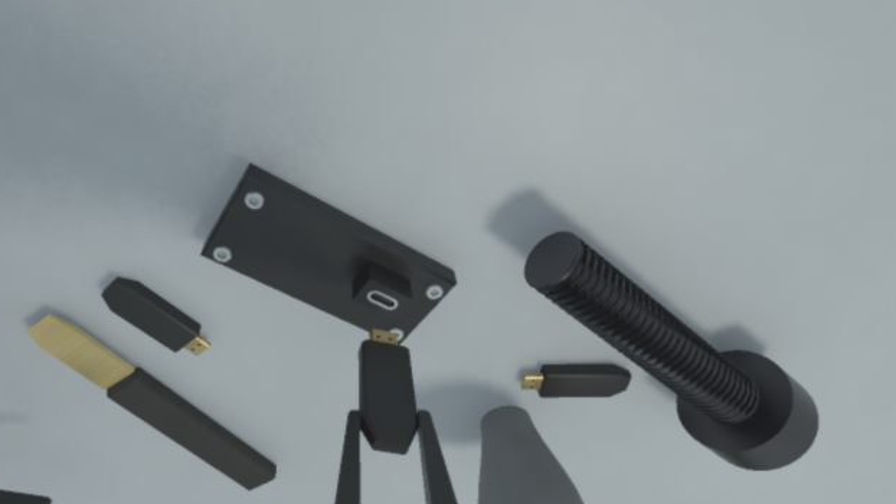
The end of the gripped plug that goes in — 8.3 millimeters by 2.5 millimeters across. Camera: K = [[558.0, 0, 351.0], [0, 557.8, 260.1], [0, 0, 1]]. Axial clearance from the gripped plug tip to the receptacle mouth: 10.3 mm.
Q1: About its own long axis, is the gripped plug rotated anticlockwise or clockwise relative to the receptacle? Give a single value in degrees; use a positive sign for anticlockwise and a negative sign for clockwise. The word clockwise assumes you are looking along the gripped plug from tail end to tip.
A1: 18

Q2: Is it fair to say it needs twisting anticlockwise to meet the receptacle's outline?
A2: No

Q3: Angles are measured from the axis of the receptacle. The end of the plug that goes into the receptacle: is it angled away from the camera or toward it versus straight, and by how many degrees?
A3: Away from the camera, 2°

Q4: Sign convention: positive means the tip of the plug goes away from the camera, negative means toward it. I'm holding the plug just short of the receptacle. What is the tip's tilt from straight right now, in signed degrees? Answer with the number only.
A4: 2

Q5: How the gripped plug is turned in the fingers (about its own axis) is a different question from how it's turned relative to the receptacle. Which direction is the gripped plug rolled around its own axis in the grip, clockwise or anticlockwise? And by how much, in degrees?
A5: 14° clockwise

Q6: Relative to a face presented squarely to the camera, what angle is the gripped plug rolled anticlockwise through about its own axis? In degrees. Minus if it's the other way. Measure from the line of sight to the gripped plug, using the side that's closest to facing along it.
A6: -19

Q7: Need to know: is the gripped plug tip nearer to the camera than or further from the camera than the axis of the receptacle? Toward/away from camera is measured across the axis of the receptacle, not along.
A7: Further

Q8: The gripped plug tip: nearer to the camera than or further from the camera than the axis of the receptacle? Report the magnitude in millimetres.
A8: 4.0 mm further

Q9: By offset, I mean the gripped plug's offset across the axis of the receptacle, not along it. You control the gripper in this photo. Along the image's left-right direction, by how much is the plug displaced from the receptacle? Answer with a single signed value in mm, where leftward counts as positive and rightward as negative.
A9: +0.8 mm

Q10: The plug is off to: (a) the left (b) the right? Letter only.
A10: a

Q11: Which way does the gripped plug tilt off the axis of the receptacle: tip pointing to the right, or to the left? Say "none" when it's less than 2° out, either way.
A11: none
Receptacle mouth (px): (382, 300)
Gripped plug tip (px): (382, 333)
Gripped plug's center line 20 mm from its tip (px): (386, 383)
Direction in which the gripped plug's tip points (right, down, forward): [0.00, -0.56, 0.83]
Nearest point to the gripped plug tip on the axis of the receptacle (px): (384, 323)
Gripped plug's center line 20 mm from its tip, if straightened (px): (386, 385)
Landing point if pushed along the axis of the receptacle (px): (380, 310)
